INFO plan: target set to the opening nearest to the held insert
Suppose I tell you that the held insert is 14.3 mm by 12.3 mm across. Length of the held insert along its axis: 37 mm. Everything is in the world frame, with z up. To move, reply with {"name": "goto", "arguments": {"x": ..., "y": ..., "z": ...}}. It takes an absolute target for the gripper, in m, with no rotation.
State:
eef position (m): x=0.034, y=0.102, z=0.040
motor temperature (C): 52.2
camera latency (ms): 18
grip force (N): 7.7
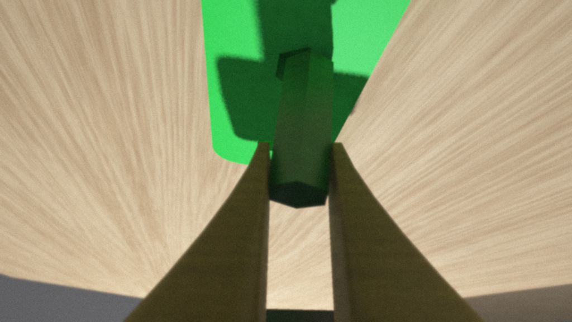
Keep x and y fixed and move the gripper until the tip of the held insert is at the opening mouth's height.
{"name": "goto", "arguments": {"x": 0.034, "y": 0.102, "z": 0.037}}
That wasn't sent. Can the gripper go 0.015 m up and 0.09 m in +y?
{"name": "goto", "arguments": {"x": 0.034, "y": 0.192, "z": 0.055}}
